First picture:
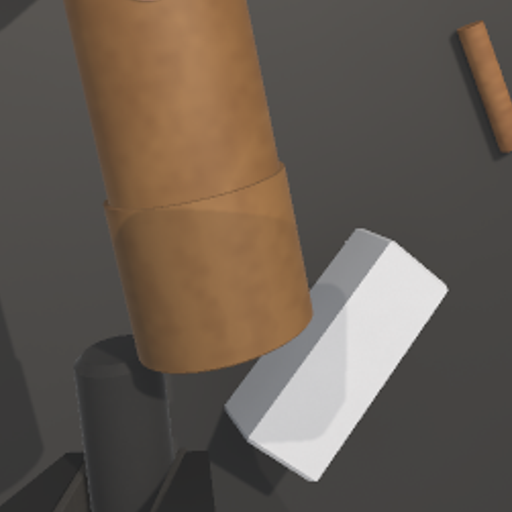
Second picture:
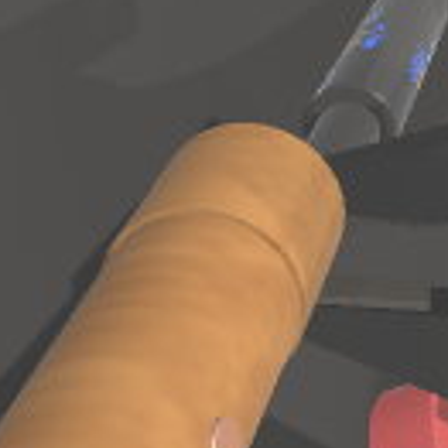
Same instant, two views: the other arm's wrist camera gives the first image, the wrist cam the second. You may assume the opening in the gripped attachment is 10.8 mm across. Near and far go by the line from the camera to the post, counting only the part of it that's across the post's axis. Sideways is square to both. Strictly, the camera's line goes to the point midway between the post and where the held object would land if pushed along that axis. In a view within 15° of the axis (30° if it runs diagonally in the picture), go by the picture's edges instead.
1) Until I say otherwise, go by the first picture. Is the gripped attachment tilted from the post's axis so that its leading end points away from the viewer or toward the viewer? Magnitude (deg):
3° toward

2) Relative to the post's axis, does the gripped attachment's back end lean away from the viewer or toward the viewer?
Away
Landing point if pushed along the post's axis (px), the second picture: [255, 202]
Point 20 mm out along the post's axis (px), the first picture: [100, 197]
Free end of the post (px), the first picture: [117, 349]

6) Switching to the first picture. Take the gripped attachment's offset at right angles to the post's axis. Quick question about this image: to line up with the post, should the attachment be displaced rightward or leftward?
It should be displaced leftward.

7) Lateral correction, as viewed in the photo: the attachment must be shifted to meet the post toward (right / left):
Left
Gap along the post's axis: 1 mm
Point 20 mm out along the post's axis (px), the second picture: [208, 399]
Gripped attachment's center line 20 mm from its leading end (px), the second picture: [201, 302]
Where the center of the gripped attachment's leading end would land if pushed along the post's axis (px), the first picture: [229, 343]
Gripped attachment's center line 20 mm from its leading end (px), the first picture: [196, 181]
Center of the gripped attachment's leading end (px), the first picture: [228, 332]

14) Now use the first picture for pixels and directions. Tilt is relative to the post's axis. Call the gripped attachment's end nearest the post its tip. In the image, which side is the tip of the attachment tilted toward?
Right
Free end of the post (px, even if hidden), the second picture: [254, 312]
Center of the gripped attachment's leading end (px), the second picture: [253, 206]
